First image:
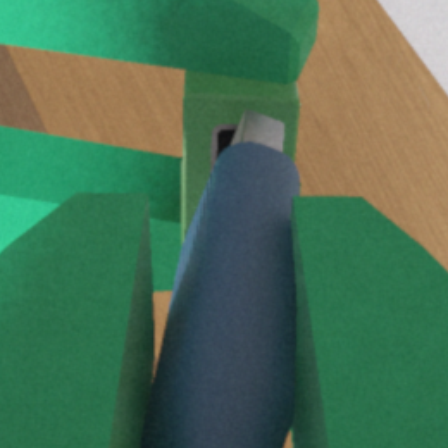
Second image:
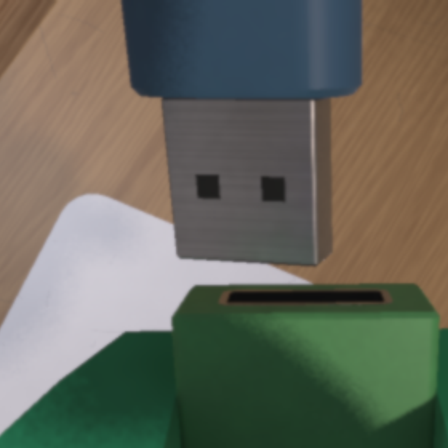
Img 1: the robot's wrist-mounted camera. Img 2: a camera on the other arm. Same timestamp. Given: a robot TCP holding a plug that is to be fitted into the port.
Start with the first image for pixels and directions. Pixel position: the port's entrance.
x=238, y=180

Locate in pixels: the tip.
x=245, y=161

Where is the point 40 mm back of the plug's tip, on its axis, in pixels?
x=214, y=403

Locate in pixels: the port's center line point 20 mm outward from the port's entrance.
x=241, y=279

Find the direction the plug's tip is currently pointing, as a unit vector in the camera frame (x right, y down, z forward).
[0.03, -0.62, 0.78]

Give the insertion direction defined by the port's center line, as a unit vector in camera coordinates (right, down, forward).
[-0.05, -0.63, 0.77]

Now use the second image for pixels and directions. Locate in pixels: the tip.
x=255, y=256

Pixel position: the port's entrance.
x=305, y=297

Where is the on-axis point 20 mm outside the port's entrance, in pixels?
x=302, y=21

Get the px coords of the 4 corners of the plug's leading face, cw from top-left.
x=175, y=259, x=198, y=247, x=333, y=254, x=317, y=267

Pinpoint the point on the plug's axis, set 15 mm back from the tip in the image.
x=243, y=49

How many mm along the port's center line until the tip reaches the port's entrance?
3.2 mm

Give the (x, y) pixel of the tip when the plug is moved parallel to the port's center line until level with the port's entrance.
x=256, y=296

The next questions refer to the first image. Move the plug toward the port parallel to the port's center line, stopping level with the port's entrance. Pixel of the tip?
x=245, y=148

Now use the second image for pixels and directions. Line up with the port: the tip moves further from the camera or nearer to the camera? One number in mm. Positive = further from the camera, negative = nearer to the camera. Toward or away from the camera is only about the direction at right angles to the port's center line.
-0.7

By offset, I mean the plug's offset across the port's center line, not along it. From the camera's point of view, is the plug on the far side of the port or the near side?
The far side

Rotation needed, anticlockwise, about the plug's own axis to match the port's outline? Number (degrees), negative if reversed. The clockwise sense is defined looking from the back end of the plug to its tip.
17.7

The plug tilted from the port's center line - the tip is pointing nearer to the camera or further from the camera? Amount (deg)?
Further, 4.8°

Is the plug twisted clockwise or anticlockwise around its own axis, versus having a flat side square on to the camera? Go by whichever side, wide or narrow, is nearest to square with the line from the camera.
Clockwise

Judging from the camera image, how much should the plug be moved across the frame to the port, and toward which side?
4.1 mm toward the right

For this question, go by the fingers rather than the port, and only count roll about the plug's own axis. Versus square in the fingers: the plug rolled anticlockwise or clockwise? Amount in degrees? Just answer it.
Clockwise, 19.6°

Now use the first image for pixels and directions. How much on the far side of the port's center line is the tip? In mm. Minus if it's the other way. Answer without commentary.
-4.0

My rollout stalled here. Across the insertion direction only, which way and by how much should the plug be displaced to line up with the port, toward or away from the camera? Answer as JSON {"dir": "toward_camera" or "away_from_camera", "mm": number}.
{"dir": "away_from_camera", "mm": 4.0}

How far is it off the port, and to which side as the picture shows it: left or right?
1.0 mm to the right

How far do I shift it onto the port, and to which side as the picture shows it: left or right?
1.0 mm to the left
